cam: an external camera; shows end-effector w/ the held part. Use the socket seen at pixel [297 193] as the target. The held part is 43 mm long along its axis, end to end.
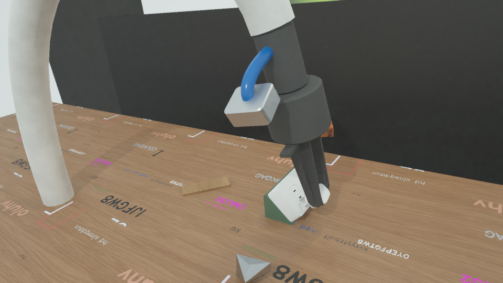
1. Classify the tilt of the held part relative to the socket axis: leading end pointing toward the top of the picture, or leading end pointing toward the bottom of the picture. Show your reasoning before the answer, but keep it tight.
Leading end at (303, 202)
30 mm back along its center line: (316, 196)
If it were straight, that would be at (315, 193)
The difference has a component of 2.4 px toward the bottom of the picture
At about 0.71 px/mm, that's 2.4 / 0.71 = 3.4 mm
Its tail end leans asin(3.4 / 30) = 7° that way, so its leading end points toward the top of the picture
=> up
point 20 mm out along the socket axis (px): (305, 187)
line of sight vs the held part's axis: 48°
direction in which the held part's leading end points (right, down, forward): [-0.56, 0.44, 0.70]
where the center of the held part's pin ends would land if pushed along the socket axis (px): (301, 203)
